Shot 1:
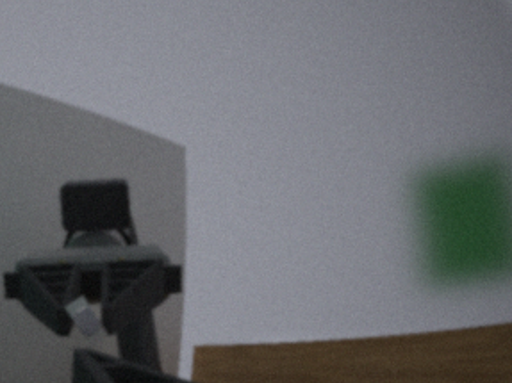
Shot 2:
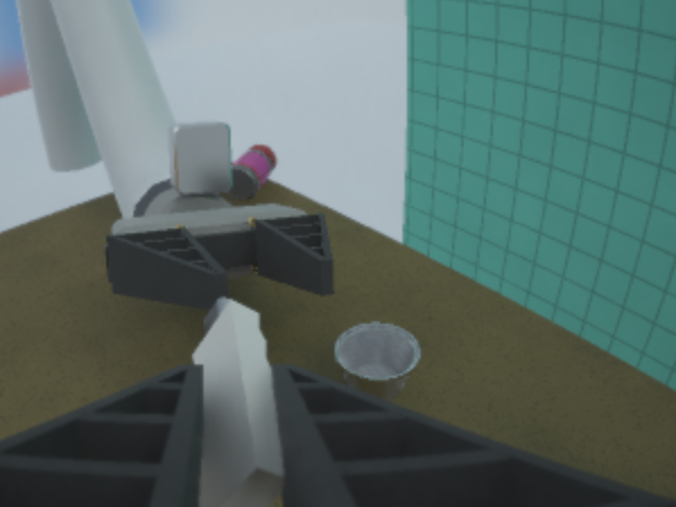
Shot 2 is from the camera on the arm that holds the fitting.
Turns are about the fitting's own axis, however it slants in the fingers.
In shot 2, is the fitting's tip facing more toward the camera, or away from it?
Away

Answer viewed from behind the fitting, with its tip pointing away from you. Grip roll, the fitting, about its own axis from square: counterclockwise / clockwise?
Clockwise

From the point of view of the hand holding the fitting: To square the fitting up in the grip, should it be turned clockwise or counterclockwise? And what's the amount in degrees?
31° counterclockwise

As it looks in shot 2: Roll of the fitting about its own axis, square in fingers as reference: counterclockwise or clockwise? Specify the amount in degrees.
31° clockwise
